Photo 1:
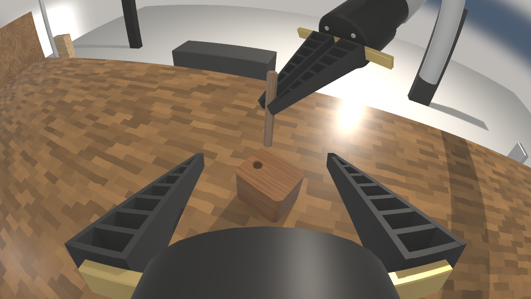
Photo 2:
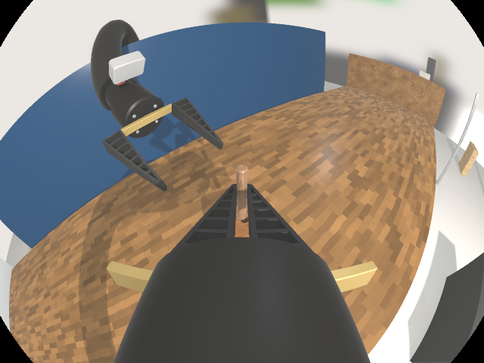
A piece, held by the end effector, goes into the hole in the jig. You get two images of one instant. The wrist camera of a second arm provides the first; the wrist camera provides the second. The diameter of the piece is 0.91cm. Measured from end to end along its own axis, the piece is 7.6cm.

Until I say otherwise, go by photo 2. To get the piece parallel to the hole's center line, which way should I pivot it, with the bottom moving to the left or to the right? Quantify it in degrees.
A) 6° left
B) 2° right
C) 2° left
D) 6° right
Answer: D
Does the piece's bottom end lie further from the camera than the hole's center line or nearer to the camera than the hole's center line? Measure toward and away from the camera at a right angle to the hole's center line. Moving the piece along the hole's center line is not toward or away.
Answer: Nearer
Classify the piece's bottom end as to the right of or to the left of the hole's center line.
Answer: Left
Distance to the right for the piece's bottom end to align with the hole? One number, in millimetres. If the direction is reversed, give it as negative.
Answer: +2.4
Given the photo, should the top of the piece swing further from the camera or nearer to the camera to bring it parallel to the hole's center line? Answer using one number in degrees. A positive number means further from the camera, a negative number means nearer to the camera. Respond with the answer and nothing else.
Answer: +5
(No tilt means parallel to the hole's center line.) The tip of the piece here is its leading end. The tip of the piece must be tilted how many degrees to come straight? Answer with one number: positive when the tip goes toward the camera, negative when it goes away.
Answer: +5°
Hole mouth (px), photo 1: [257, 164]
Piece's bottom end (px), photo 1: [267, 145]
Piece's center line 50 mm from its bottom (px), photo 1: [270, 99]
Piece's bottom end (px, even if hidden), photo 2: [241, 216]
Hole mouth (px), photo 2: [244, 219]
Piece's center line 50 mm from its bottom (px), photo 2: [241, 188]
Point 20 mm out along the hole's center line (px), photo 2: [242, 210]
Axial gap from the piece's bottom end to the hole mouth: 22.7 mm
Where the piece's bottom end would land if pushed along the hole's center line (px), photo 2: [244, 226]
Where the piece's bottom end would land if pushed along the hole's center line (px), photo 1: [266, 160]
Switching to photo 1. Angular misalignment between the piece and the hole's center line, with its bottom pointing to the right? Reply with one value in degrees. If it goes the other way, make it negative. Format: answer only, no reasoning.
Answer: +1
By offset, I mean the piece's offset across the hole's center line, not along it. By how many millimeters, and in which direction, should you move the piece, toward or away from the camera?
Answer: 6.5 mm toward the camera
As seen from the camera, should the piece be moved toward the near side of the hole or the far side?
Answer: near
